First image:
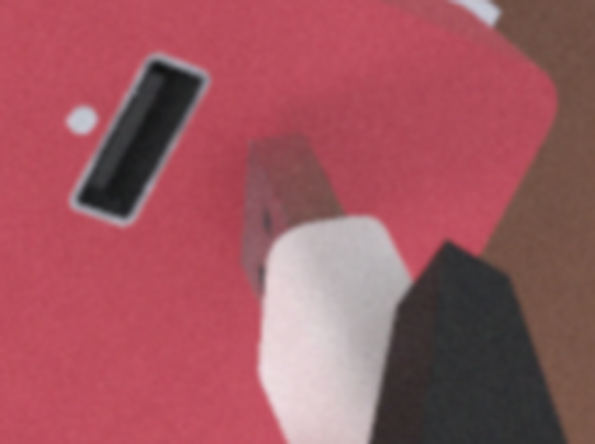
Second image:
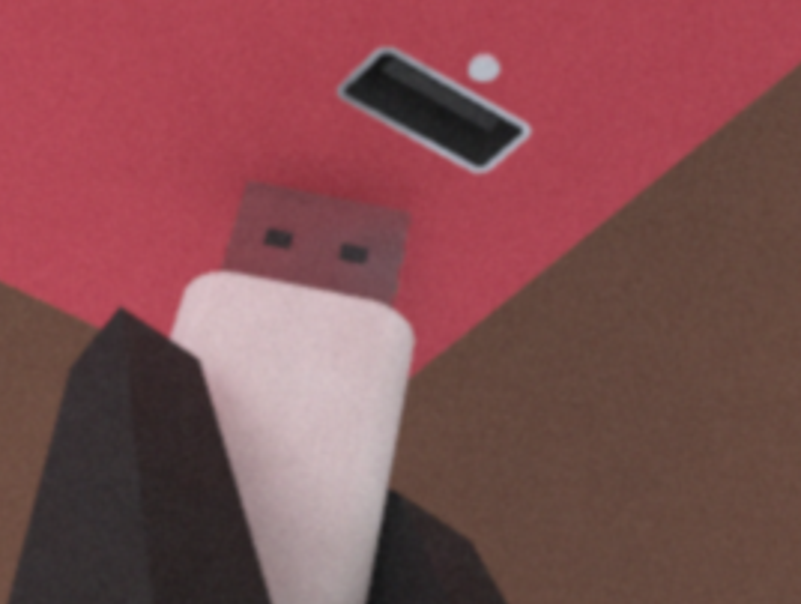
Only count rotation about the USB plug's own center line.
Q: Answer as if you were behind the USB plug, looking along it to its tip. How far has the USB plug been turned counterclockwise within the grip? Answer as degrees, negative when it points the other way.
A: 31
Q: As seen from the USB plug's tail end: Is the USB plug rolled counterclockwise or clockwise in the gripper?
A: Counterclockwise
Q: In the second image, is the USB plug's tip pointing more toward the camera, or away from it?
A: Away
